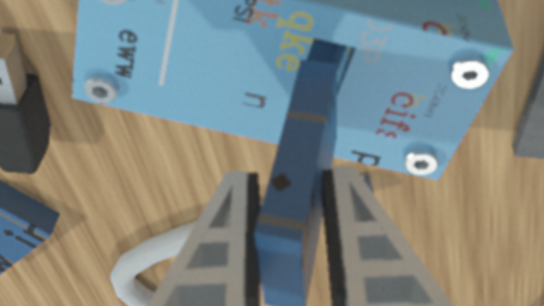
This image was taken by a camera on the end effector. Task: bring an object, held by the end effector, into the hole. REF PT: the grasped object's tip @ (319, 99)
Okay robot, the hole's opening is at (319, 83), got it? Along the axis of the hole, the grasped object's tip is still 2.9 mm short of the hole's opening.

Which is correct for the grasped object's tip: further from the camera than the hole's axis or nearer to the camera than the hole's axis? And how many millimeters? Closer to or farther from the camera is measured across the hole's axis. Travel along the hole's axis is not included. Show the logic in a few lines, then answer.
Tip at (319, 99), hole at (319, 83)
Gap along the axis ≈ 2.9 mm
Pushed straight in, it lands at (320, 86)
Its miss has a component of 2.5 px further from the camera
Scale that way ≈ 4.25 px/mm
Offset = 2.5 / 4.25 = 0.6 mm
Final answer: further, 0.6 mm
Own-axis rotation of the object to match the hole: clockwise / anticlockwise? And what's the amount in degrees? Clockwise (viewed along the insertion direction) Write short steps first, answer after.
Across its tip, its midline runs from (302, 96) to (337, 101)
Matched to the hole, that would run from (302, 93) to (336, 104)
So it's rolled about 15° anticlockwise
Final answer: clockwise, 15 degrees
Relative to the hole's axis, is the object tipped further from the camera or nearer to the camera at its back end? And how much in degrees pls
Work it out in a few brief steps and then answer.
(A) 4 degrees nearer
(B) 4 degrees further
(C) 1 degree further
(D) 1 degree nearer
If it were straight, the object would be seen about 47° from end-on
It's seen about 51° from end-on
Its back end leans 51 - 47 = 4° further from the camera, so its tip points nearer to the camera
Final answer: B
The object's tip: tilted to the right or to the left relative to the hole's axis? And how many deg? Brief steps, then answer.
Tip at (319, 99)
20 mm back along its center line: (295, 208)
If it were straight, that would be at (315, 206)
The difference has a component of 19.2 px to the left
At about 7.13 px/mm, that's 19.2 / 7.13 = 2.7 mm
Its back end leans asin(2.7 / 20) = 8° that way, so its tip points to the right
Final answer: right, 8 degrees
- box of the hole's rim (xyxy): [286, 37, 356, 125]
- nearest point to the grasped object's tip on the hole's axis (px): (319, 96)
